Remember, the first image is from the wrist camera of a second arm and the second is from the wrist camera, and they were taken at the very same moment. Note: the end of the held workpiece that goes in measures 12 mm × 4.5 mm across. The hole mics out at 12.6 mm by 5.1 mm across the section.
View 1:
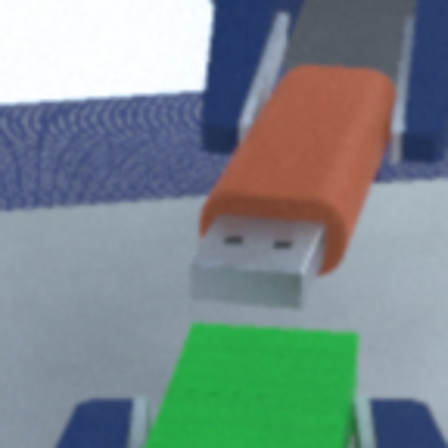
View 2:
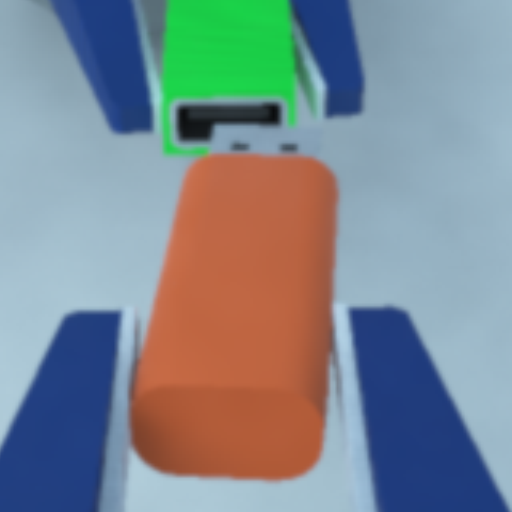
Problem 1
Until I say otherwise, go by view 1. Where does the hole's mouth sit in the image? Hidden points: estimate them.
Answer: (274, 366)
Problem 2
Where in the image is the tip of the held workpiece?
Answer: (245, 286)
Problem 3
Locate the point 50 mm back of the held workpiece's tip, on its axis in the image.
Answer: (332, 111)
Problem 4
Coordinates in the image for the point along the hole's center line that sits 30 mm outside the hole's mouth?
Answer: (307, 240)
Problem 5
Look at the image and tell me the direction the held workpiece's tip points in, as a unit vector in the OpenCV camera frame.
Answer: [-0.24, 0.55, -0.80]
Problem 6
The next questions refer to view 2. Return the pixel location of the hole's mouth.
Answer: (229, 122)
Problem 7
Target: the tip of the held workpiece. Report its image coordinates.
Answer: (267, 143)
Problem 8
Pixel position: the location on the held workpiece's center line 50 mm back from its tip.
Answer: (229, 408)
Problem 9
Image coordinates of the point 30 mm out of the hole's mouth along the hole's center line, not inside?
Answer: (229, 259)
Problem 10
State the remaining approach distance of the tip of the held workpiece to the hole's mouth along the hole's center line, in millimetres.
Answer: 11 mm
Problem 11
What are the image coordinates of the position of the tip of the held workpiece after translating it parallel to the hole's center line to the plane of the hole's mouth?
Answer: (265, 99)
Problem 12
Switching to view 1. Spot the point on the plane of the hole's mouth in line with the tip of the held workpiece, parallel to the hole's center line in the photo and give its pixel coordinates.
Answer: (229, 335)
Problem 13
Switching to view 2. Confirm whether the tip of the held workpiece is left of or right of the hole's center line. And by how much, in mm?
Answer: right, 4 mm
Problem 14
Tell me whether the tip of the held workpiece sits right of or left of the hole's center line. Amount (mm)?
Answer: right, 4 mm
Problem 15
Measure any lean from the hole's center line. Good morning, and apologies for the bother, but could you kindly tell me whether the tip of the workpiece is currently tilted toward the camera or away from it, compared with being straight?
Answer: Away
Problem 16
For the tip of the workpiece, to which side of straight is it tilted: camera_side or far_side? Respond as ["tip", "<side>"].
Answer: ["tip", "far_side"]
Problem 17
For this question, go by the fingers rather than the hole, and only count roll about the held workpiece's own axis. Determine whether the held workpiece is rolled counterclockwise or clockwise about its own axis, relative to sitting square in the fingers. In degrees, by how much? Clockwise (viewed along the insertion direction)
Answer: 0 deg
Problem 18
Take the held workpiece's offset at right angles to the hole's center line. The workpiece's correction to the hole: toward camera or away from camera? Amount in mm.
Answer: Away from camera, 3 mm.
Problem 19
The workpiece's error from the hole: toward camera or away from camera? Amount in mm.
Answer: Toward camera, 3 mm.
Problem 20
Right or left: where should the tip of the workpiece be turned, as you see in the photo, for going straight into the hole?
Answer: left
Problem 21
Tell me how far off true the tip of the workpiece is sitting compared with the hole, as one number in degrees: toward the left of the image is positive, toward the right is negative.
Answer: -5°
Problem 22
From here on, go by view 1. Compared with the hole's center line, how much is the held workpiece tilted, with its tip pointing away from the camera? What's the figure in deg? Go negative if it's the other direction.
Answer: 3
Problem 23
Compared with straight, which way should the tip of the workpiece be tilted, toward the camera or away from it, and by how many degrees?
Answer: Toward the camera, 3°
